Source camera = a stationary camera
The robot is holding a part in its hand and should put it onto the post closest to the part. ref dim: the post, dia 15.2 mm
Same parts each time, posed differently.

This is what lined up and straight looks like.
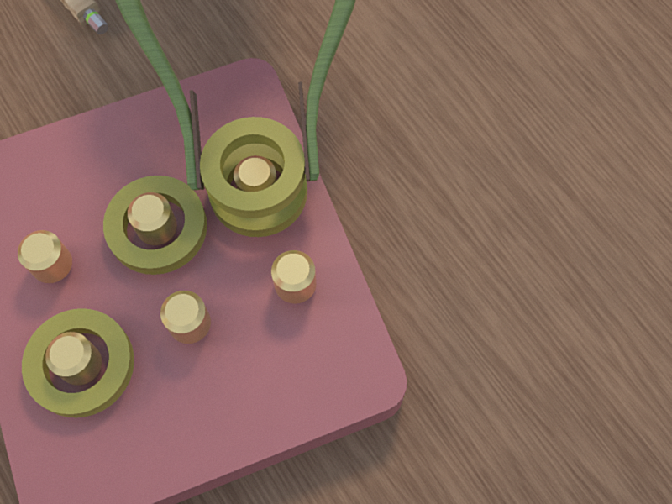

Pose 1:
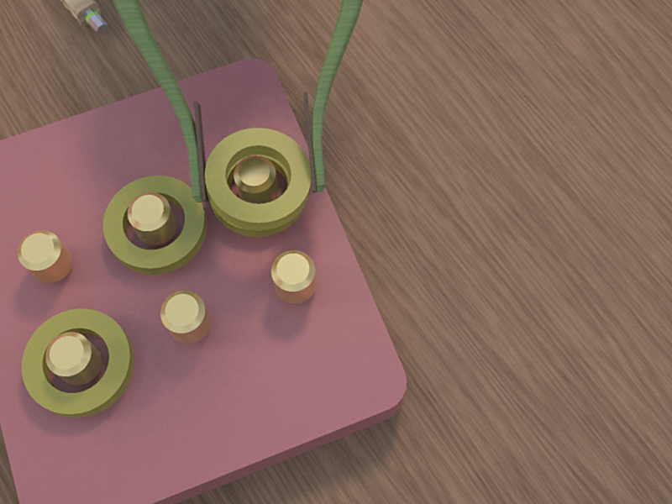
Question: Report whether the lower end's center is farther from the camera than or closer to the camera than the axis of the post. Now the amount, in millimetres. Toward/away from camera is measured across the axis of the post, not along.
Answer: 6 mm closer
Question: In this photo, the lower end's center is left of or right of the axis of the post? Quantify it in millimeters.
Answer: 1 mm right

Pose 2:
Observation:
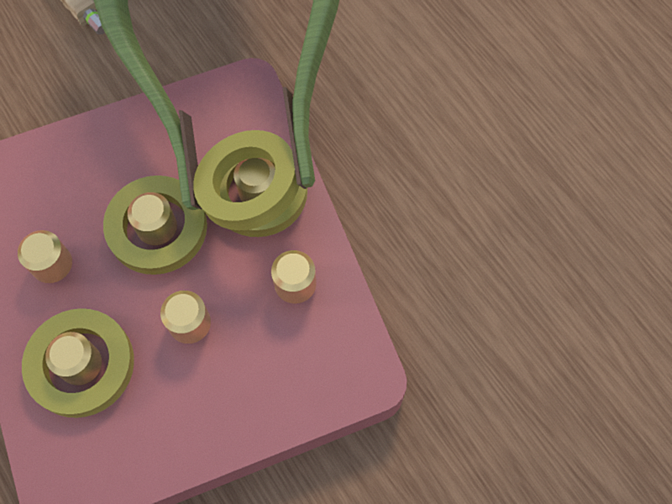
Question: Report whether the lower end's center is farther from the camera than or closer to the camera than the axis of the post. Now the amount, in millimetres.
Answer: 7 mm closer
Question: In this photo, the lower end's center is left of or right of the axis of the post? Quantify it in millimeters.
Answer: 2 mm left
